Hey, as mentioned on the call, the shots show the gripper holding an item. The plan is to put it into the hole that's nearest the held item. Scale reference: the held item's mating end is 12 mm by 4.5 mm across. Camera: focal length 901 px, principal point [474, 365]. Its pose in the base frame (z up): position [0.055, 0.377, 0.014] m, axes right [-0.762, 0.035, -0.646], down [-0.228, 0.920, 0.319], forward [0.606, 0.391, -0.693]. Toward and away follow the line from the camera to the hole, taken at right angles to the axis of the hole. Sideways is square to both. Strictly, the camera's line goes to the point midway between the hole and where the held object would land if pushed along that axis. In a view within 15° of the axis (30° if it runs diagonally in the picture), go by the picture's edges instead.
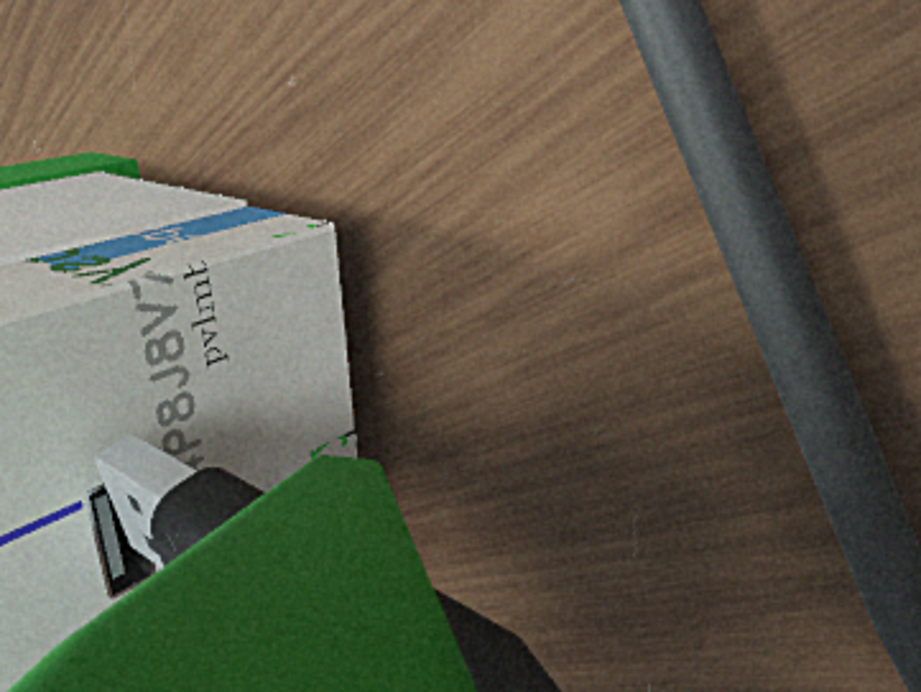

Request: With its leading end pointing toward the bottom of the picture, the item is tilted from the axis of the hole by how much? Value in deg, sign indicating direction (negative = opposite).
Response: -1.6
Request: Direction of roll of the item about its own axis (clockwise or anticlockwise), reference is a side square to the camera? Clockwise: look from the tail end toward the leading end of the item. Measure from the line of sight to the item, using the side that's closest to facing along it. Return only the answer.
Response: clockwise
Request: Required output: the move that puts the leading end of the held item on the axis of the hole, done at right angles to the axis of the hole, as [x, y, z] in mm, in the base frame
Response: [0.0, 5.5, 1.2]
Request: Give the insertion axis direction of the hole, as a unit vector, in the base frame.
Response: [1.00, 0.00, 0.00]
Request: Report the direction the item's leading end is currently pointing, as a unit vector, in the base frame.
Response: [1.00, -0.05, 0.00]
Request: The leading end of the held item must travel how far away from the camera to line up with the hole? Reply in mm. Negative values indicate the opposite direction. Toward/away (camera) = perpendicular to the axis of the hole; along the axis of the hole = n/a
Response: 3.7
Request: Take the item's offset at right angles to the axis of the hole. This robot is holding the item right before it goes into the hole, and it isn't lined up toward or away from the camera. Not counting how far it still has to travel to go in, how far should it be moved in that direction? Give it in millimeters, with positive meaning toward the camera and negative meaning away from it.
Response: -3.7 mm
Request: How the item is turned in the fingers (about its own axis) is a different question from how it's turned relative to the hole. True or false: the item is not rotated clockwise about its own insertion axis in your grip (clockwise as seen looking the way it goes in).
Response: True
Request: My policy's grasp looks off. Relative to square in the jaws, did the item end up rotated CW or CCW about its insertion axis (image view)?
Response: CCW
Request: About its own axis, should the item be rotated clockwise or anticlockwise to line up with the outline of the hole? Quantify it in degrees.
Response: clockwise, 10.1°
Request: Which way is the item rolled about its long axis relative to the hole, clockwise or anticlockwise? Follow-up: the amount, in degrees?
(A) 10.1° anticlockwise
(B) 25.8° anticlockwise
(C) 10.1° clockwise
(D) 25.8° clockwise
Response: A
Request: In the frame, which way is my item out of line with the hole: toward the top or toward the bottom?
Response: top
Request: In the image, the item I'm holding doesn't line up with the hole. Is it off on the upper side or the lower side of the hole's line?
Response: upper
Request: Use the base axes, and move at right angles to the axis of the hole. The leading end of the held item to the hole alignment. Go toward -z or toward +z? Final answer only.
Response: +z
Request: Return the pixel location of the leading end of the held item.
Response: [131, 490]
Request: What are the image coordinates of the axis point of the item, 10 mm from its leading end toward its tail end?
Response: [189, 528]
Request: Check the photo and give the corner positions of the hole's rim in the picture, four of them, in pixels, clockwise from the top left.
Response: [88, 494], [132, 474], [153, 574], [112, 596]
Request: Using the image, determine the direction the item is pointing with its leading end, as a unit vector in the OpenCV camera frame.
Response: [-0.77, -0.27, 0.58]
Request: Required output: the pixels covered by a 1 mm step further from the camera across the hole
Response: 7.8
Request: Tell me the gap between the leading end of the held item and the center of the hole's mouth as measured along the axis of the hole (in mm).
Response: 1.7 mm
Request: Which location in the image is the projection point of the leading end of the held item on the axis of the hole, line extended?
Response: [130, 541]
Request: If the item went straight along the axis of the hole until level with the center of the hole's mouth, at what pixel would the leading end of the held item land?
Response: [122, 485]
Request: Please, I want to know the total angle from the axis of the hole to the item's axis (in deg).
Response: 3.0°
